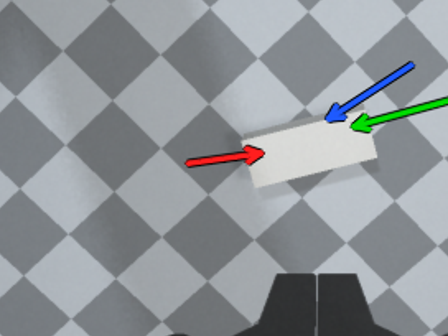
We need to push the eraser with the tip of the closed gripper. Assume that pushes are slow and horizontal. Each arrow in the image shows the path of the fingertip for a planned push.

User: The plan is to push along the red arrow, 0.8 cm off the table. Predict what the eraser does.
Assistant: It slides along with almost no turn.
